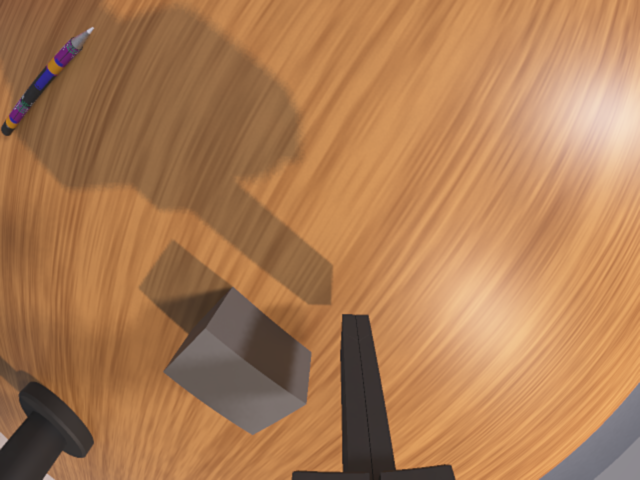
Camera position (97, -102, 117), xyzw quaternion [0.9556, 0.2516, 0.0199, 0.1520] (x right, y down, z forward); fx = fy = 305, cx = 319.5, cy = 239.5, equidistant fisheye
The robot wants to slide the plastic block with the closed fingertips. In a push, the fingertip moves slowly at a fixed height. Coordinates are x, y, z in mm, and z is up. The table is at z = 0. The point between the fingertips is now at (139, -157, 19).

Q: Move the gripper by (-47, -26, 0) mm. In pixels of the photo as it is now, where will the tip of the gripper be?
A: (220, 328)

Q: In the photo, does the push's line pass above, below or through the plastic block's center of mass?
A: Above it

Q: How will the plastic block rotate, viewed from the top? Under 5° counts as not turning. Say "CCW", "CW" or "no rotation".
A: CCW

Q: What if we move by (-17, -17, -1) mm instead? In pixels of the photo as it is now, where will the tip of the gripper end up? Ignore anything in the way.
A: (294, 344)
